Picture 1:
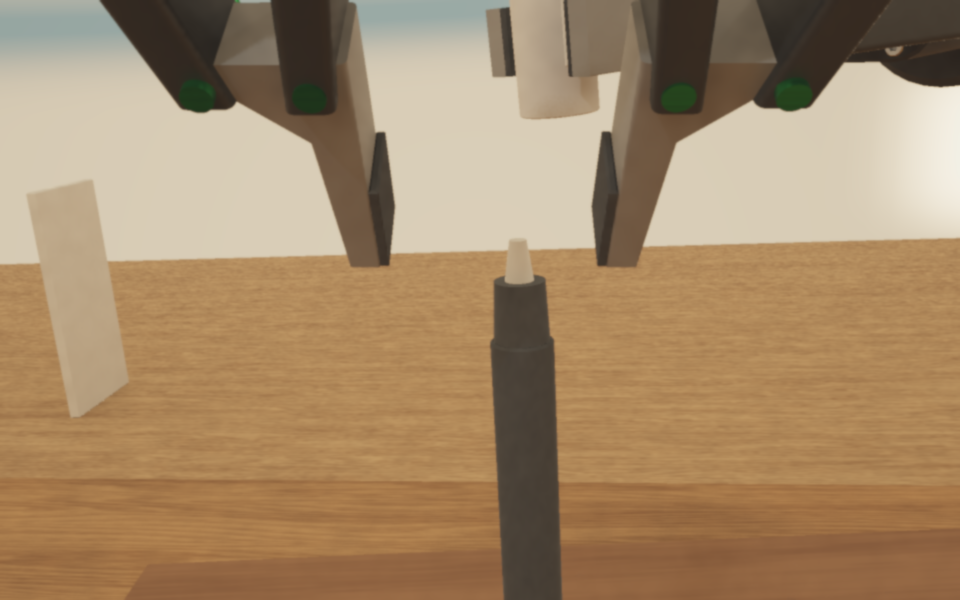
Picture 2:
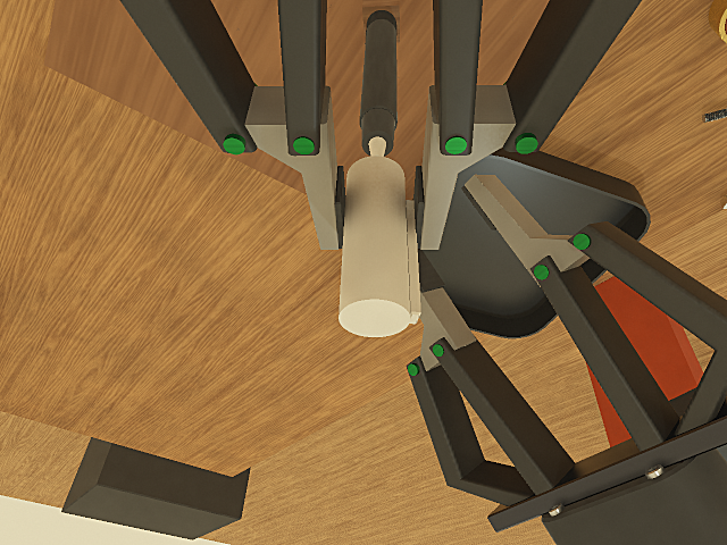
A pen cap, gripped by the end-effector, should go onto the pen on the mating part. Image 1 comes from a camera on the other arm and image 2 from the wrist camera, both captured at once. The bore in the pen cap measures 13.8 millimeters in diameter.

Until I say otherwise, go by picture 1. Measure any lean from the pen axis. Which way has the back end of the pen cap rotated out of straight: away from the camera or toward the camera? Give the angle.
Toward the camera, 3°
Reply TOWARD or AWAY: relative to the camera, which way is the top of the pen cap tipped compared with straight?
TOWARD
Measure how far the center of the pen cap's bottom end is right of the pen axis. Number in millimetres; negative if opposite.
9.9
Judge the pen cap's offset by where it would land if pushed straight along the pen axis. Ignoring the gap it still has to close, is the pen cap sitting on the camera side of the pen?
No
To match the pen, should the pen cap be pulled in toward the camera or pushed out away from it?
Pulled in
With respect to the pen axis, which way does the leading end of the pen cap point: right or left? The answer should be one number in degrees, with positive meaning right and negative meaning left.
3
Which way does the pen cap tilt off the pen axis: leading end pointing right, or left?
Right
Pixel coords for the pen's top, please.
(517, 239)
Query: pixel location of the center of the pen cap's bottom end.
(559, 113)
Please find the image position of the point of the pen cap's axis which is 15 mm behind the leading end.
(554, 40)
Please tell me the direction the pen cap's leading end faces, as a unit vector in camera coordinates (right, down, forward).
[0.11, 0.94, 0.32]
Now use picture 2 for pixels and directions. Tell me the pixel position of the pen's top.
(377, 159)
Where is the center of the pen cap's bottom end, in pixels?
(375, 177)
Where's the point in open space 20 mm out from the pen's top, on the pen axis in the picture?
(375, 197)
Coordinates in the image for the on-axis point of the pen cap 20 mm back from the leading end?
(375, 228)
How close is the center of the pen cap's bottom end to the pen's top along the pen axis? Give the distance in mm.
25.7 mm
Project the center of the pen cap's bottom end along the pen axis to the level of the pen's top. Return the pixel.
(377, 128)
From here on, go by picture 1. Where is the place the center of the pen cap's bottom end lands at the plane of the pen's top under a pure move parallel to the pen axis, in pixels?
(563, 231)
